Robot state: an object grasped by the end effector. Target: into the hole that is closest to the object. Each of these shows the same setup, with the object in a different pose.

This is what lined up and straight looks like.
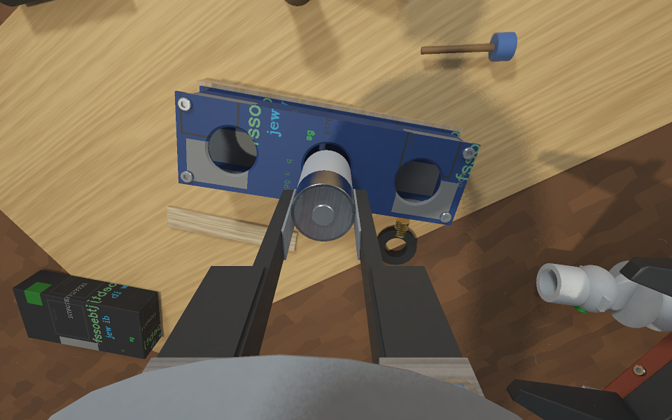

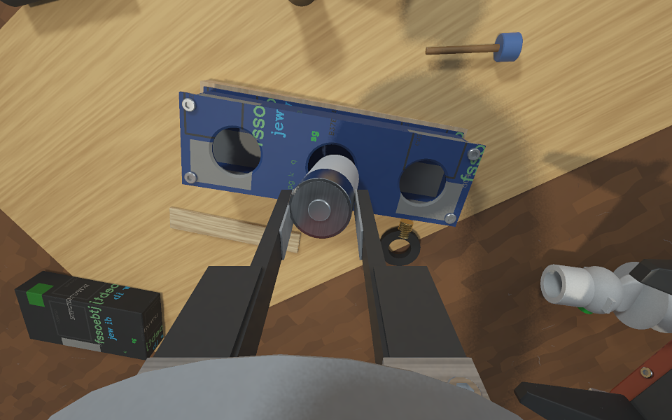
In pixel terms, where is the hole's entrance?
x=331, y=168
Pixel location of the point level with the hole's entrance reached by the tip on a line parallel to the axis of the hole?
x=335, y=172

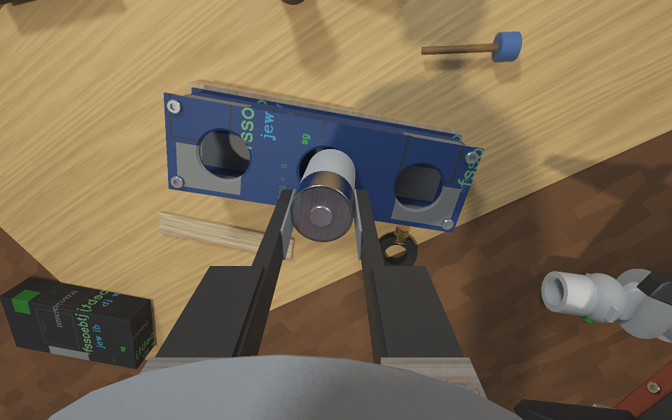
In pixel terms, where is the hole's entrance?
x=323, y=172
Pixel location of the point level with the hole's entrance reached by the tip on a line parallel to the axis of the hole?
x=331, y=171

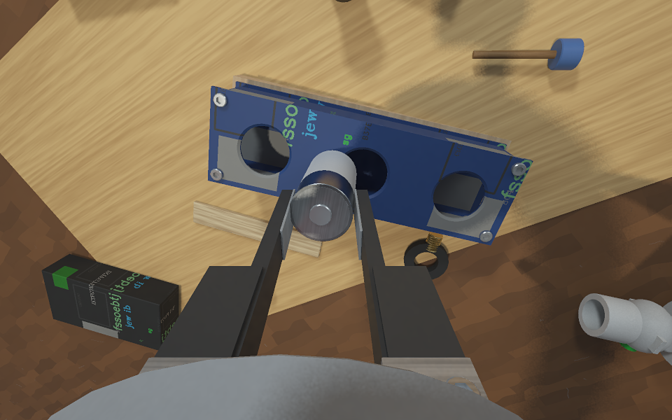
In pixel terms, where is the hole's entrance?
x=362, y=174
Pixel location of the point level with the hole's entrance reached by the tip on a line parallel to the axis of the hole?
x=332, y=173

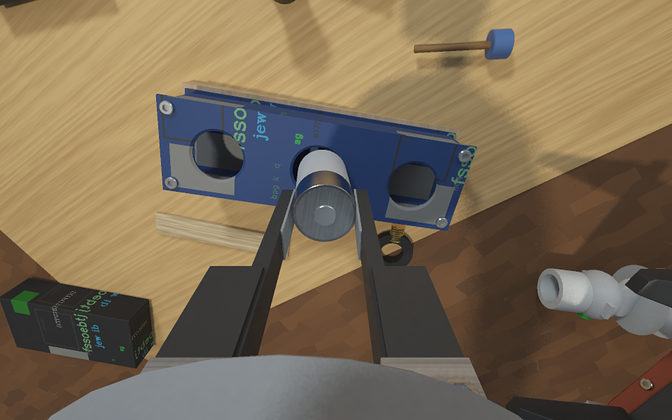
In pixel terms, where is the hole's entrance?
x=316, y=172
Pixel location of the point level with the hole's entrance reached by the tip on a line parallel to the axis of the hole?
x=322, y=171

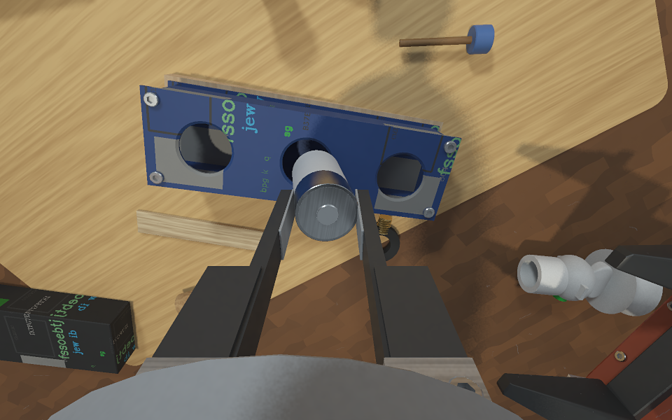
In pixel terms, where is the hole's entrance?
x=306, y=164
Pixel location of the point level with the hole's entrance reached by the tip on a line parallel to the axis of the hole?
x=316, y=170

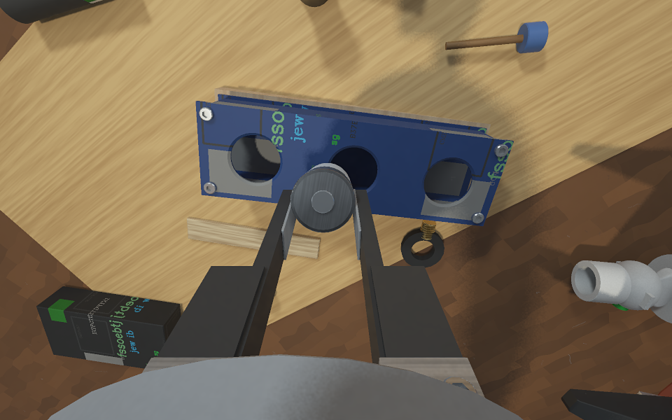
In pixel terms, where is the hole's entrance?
x=353, y=172
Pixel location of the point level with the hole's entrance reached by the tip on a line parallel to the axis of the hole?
x=327, y=184

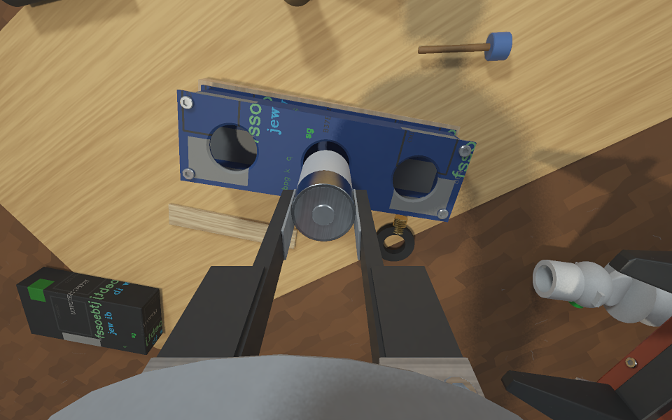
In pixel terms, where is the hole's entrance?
x=326, y=164
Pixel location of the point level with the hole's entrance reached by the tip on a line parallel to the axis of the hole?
x=326, y=165
